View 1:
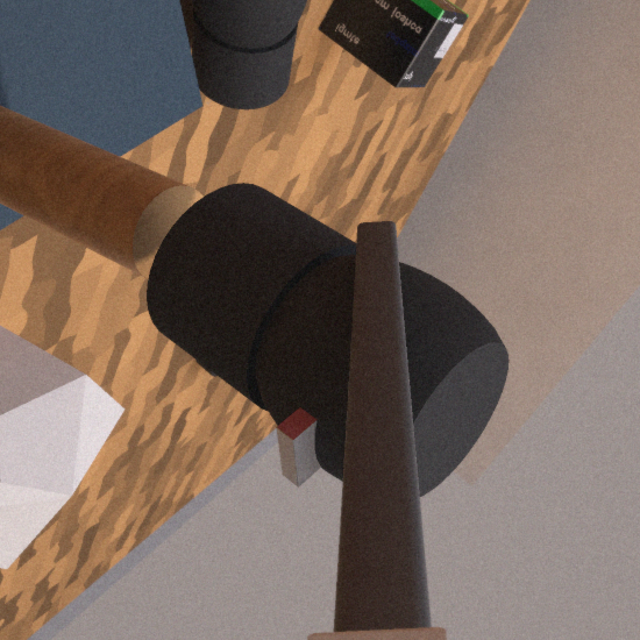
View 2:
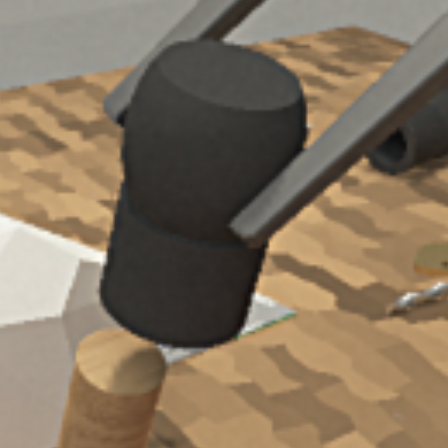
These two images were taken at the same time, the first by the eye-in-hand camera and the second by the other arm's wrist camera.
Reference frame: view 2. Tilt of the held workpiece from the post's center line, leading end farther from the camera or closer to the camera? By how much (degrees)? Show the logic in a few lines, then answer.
Leading end at (173, 302)
50 mm back along its center line: (225, 92)
If it were straight, that would be at (224, 108)
The difference has a component of 17.0 px farther from the camera
At about 2.88 px/mm, that's 17.0 / 2.88 = 5.9 mm
Its rear end leans asin(5.9 / 50) = 7° that way, so its leading end points closer to the camera
Final answer: 7° closer
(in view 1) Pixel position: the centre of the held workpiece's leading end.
(217, 263)
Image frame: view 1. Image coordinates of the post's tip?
(172, 234)
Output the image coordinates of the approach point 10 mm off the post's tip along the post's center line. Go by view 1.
(208, 251)
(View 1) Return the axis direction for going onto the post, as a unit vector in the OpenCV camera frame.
[-0.80, -0.36, 0.48]
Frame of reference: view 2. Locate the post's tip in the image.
(121, 361)
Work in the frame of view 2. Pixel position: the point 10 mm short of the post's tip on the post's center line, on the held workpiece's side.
(129, 328)
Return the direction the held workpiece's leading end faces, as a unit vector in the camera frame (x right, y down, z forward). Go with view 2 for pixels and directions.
[-0.21, 0.82, 0.53]
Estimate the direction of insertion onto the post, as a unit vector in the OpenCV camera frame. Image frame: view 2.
[-0.21, 0.75, 0.62]
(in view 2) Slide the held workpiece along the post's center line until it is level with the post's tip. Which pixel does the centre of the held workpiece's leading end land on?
(156, 366)
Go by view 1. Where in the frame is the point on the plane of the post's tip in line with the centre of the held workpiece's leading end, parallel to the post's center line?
(145, 229)
